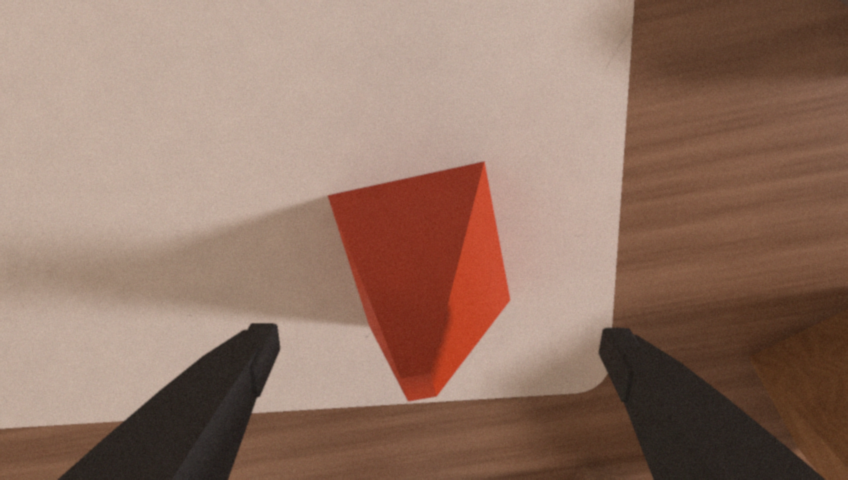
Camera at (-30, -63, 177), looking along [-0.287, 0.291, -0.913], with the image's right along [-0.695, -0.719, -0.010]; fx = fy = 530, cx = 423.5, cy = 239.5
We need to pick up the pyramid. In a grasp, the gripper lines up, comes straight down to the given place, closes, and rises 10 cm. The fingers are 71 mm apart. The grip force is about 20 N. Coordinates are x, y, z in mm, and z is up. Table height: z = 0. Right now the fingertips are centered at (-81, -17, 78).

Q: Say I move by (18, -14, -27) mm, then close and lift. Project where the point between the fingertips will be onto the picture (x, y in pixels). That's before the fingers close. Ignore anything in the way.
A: (429, 202)

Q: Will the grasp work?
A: No.

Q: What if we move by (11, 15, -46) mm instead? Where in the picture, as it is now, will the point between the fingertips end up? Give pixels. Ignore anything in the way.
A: (377, 258)

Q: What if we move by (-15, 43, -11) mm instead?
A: (362, 440)

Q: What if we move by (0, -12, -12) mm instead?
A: (474, 280)

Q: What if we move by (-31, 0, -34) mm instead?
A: (508, 334)

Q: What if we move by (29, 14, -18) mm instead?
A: (316, 256)

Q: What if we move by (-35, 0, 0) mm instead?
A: (538, 425)

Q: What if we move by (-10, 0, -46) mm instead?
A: (459, 271)
